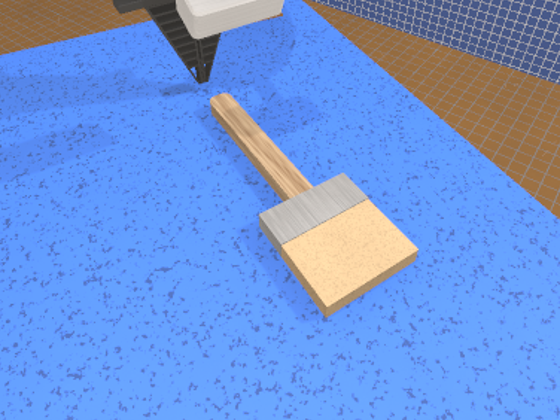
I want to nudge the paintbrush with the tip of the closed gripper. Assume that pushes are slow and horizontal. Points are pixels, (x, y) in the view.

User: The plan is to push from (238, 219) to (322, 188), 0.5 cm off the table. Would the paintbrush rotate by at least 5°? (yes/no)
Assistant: yes
